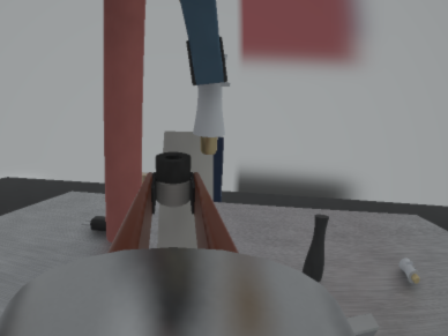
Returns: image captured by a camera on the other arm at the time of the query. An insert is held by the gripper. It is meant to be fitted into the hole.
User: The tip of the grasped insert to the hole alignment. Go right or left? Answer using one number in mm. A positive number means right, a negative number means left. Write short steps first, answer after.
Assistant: Leading end at (208, 152), hole at (173, 156)
Gap along the axis ≈ 1.7 mm
Pushed straight in, it lands at (208, 156)
Its miss has a component of 35.1 px right
Scale that way ≈ 2.0 px/mm
Offset = 35.1 / 2.0 = 17.6 mm
=> -17.6
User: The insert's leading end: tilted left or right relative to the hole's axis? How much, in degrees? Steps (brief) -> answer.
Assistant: Leading end at (208, 152)
30 mm back along its center line: (209, 93)
If it were straight, that would be at (210, 92)
The difference has a component of 0.3 px left
At about 2.09 px/mm, that's 0.3 / 2.09 = 0.1 mm
Its back end leans asin(0.1 / 30) = 0° that way
=> 0°
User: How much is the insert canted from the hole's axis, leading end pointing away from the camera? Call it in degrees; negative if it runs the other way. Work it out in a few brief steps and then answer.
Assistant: If it were straight, the insert would be seen about 75° from end-on
It's seen about 73° from end-on
Its back end leans 75 - 73 = 2° toward the camera, so its leading end points away from the camera
=> 2
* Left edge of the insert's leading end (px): (201, 152)
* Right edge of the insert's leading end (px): (215, 152)
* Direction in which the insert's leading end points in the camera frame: [0.01, 0.91, 0.41]
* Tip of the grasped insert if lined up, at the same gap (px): (173, 153)
